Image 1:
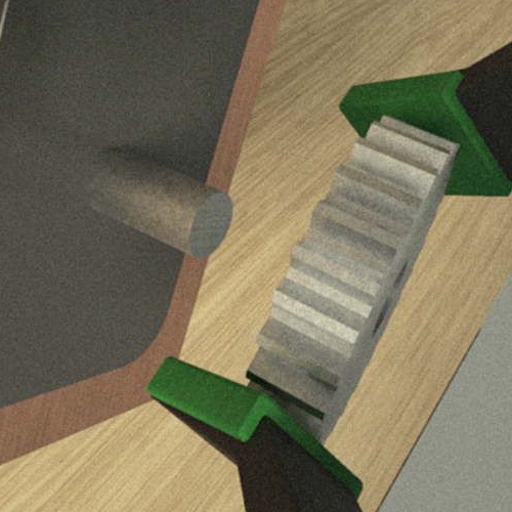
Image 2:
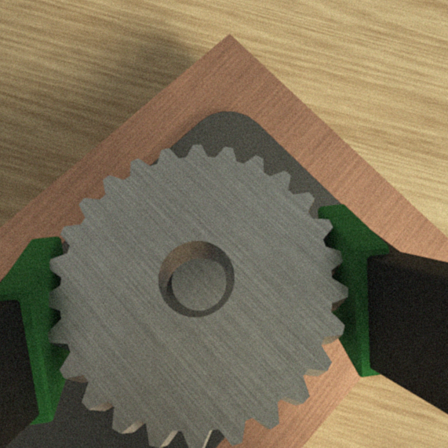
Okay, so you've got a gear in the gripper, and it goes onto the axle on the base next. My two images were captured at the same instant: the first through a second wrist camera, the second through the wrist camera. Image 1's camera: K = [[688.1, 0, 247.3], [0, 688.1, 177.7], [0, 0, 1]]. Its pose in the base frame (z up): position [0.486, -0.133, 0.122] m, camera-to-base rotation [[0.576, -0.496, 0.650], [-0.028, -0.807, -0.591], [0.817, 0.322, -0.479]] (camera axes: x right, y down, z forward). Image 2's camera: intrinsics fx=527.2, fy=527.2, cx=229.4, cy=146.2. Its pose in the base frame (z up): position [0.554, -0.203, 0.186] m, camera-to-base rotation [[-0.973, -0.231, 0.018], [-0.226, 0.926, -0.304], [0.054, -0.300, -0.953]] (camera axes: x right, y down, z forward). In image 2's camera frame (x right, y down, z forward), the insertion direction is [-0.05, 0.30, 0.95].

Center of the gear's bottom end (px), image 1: (323, 266)
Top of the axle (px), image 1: (211, 225)
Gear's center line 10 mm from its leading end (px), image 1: (384, 296)
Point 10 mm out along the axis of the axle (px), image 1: (259, 246)
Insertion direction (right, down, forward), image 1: [-0.82, -0.32, 0.48]
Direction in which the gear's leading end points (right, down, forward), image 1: [-0.86, -0.40, 0.31]
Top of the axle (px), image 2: (199, 281)
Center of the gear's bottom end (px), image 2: (200, 292)
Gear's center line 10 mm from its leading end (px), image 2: (196, 279)
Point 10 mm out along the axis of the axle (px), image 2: (199, 279)
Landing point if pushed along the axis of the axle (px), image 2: (200, 295)
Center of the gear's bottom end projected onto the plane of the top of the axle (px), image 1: (207, 215)
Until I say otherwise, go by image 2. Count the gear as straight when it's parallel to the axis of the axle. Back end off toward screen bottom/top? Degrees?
Toward screen top, 10.1°
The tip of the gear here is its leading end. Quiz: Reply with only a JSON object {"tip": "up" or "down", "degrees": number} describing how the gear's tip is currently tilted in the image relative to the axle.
{"tip": "down", "degrees": 10.1}
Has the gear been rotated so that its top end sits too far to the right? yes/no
no
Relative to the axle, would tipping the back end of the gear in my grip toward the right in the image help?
Yes
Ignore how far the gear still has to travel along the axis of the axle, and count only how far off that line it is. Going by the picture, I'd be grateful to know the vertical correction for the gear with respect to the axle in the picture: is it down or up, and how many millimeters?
Up, 3.1 mm
